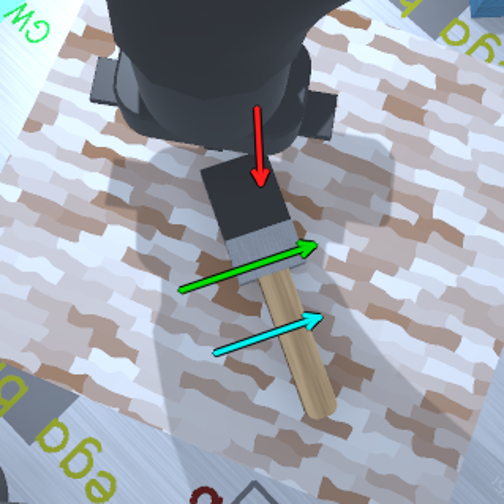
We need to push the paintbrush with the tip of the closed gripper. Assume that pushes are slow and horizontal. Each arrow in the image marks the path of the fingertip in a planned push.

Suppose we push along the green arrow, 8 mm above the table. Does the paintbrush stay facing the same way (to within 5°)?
No.
